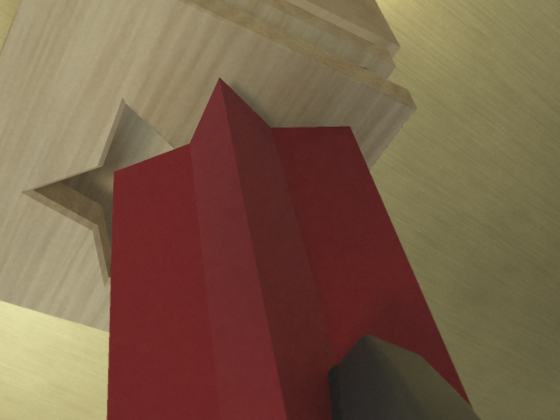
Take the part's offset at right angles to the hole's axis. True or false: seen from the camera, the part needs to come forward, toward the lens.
False
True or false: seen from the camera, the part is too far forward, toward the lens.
True
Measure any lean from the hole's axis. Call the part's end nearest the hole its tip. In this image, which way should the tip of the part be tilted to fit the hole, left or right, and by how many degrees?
Right, 5 degrees
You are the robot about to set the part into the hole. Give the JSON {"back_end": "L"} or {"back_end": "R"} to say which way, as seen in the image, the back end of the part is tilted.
{"back_end": "R"}
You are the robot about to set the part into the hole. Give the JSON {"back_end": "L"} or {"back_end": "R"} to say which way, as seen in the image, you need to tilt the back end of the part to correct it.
{"back_end": "L"}
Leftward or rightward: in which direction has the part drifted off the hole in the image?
Rightward
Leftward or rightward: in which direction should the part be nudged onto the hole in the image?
Leftward
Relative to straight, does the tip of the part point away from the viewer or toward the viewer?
toward
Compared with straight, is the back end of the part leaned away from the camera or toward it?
Away from the camera
